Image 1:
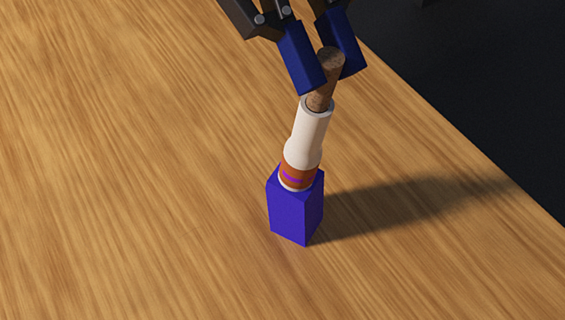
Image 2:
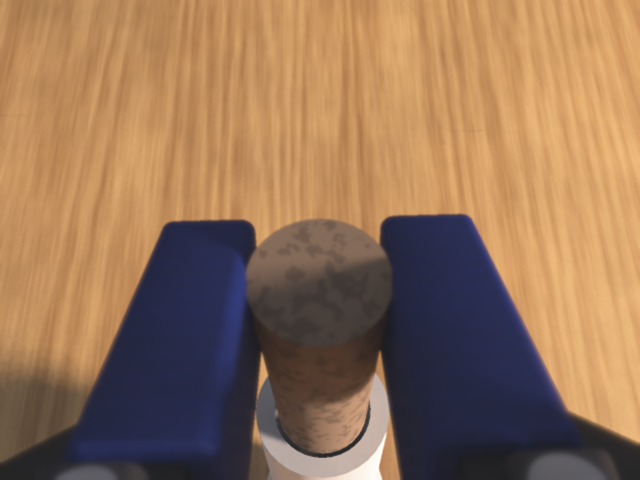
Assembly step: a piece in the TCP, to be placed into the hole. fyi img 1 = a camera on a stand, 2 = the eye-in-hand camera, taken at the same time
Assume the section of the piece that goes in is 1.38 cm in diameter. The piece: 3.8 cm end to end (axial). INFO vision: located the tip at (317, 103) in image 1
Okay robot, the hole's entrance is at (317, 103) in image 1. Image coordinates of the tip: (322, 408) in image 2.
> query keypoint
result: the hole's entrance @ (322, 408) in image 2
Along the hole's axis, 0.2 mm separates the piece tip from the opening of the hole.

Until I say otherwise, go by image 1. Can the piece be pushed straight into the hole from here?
Yes. It's lined up and straight, so push it straight in.
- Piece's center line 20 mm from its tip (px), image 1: (324, 79)
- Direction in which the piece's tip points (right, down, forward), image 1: [-0.12, 0.53, 0.84]
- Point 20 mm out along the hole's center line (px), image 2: (321, 352)
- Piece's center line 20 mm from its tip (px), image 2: (321, 352)
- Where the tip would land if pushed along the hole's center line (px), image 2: (322, 409)
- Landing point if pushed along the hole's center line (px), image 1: (317, 103)
